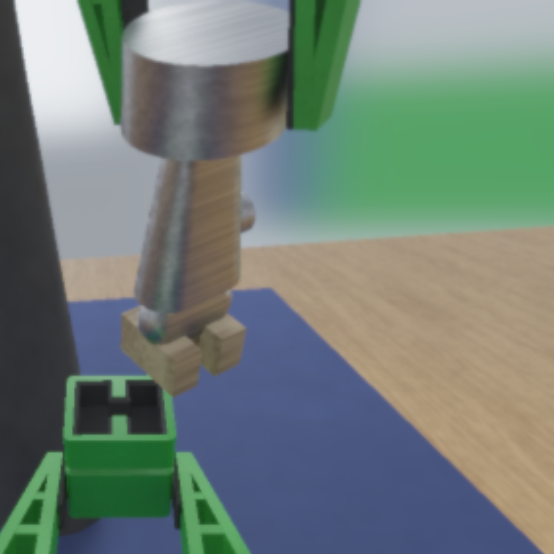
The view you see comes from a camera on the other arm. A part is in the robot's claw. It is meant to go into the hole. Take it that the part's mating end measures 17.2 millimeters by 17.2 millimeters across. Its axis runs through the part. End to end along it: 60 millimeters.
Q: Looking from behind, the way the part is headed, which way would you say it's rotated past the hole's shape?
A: Counterclockwise.

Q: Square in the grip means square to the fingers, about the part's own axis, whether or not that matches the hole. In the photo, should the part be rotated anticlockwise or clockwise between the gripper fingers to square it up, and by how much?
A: It should be rotated 25.9° anticlockwise between the fingers.

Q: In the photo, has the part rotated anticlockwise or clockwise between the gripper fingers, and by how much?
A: It has rotated 25.9° clockwise between the fingers.

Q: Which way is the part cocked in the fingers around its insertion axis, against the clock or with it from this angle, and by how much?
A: With the clock, 25.9°

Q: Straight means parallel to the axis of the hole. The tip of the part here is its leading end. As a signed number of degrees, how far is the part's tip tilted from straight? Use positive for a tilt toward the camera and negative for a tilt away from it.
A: -8.1°

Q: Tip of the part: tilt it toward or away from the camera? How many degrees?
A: Toward, 8.1°

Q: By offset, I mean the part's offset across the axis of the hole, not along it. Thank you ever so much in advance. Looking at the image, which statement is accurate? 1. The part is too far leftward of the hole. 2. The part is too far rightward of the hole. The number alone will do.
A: 2

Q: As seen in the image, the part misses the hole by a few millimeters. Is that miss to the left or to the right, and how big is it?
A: To the right, 12.2 mm

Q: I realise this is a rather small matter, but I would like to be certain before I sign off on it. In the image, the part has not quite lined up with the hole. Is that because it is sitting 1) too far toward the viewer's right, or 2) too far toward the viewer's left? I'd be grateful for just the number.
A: 1

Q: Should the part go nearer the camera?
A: Yes

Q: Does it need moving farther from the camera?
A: No.

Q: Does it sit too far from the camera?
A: Yes.
